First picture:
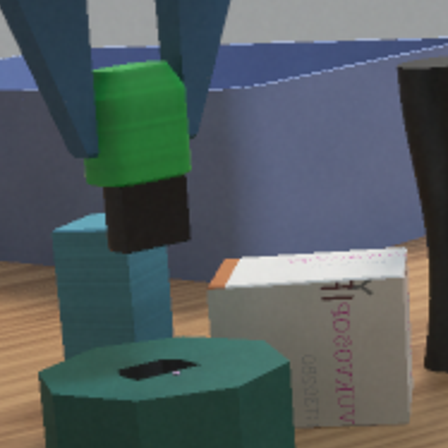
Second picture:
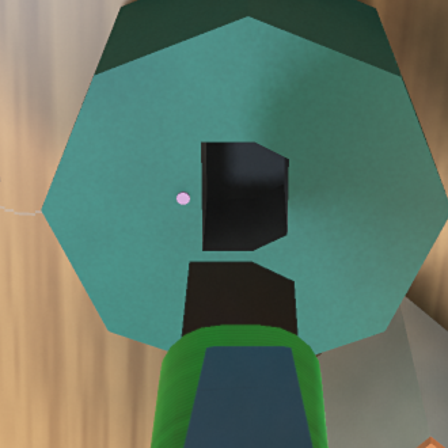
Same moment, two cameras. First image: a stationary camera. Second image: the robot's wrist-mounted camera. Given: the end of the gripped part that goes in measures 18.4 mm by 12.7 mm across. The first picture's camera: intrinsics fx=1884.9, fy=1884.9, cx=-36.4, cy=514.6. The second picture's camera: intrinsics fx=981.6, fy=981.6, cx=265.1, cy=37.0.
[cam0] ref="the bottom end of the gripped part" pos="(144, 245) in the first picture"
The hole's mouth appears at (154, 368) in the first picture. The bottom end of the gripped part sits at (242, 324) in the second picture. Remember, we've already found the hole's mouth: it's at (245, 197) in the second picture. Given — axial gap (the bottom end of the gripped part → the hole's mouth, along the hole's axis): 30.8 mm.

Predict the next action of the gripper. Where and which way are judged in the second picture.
It's lined up and straight, so slide it straight in.
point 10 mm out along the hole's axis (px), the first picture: (151, 329)
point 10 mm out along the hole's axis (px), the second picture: (244, 232)
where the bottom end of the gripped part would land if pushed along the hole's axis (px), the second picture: (243, 198)
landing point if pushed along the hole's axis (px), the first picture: (155, 368)
